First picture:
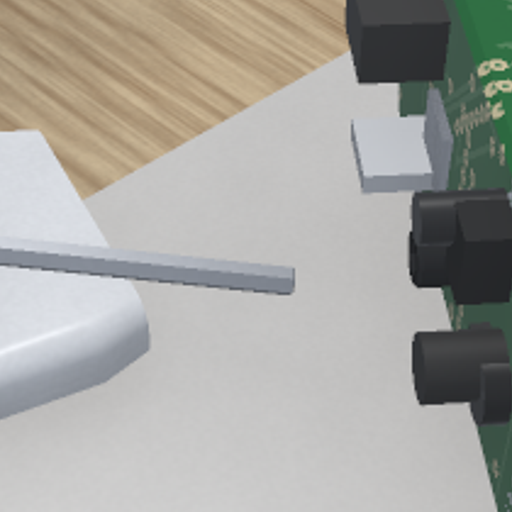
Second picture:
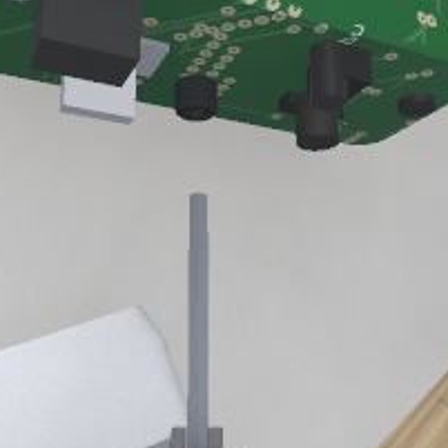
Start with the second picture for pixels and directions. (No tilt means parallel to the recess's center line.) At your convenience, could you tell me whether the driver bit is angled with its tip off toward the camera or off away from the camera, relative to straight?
Away
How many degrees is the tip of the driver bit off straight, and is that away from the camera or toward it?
9.9°, away from the camera
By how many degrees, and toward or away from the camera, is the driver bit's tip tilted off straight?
9.9 degrees, away from the camera.
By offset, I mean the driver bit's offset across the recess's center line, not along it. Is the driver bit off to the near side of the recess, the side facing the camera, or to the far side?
far
